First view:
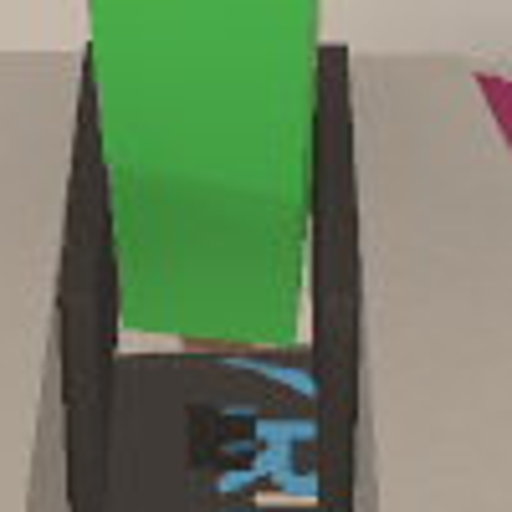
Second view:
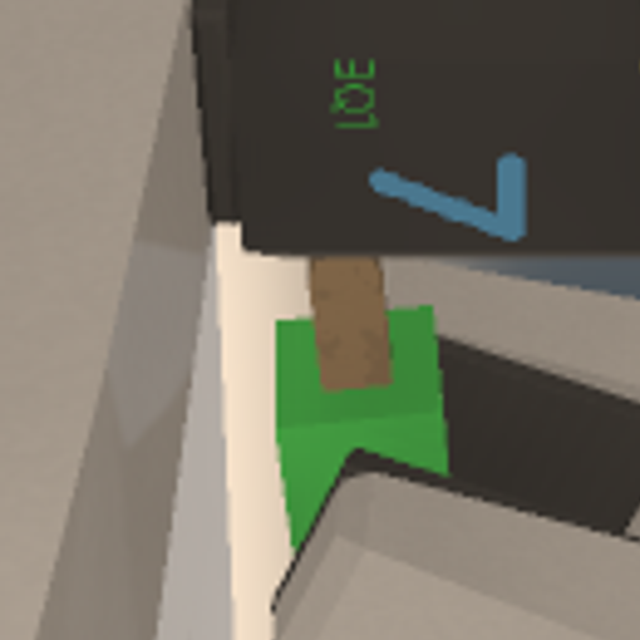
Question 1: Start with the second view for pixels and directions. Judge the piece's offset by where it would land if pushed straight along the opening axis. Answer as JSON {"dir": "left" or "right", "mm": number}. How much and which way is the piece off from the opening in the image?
{"dir": "left", "mm": 3.4}

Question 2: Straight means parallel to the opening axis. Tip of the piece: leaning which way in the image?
Left
